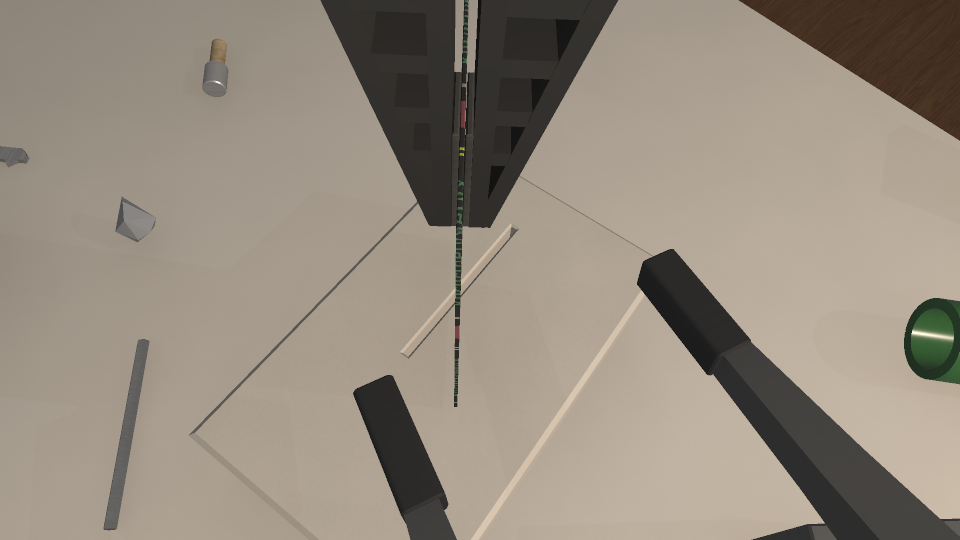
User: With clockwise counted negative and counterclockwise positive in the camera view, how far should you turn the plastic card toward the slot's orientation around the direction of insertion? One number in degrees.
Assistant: -35°

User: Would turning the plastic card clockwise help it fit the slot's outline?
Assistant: Yes.

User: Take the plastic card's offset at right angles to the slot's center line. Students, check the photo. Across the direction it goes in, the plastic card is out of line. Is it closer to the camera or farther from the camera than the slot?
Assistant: Closer

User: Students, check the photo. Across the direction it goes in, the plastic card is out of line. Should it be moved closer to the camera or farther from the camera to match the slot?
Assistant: Farther

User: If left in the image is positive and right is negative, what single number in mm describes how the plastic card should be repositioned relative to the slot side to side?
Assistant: -0.9 mm

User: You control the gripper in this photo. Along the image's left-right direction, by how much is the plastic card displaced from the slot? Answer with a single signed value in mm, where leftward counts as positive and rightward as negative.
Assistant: +0.9 mm

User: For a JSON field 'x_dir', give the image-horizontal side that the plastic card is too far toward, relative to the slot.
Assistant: left
